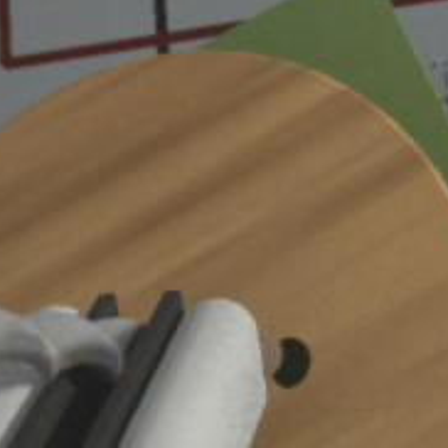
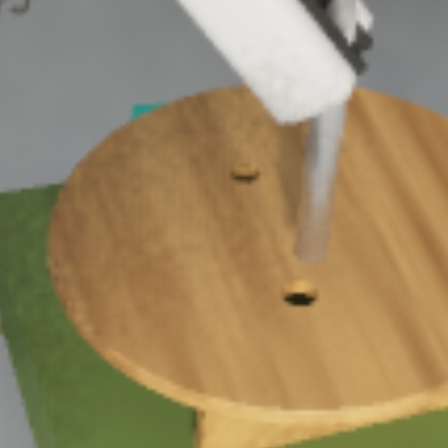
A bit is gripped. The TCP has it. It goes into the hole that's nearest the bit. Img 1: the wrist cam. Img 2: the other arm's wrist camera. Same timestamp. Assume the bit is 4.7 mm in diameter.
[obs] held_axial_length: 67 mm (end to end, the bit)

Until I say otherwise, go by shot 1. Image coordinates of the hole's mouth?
(287, 362)

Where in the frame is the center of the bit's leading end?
(260, 355)

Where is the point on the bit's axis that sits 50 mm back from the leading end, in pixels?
(54, 348)

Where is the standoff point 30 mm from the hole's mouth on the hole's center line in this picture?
(193, 360)

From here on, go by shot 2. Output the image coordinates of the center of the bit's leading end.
(310, 254)

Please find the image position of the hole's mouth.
(299, 293)

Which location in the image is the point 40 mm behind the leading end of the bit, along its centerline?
(338, 18)

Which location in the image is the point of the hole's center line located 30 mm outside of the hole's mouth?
(320, 124)

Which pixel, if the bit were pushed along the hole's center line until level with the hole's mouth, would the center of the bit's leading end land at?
(306, 289)

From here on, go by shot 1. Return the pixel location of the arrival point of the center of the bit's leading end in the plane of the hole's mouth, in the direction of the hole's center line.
(278, 356)

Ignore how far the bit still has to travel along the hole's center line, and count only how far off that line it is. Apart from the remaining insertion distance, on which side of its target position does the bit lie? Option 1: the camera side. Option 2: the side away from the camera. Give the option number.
2

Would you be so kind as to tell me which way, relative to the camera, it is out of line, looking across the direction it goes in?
Away from the camera

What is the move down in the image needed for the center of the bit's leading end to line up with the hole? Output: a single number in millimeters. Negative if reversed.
0.6

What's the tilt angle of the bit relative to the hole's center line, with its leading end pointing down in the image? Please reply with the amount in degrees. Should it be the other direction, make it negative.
0

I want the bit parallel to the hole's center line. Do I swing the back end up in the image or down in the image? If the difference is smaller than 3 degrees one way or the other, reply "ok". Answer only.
ok
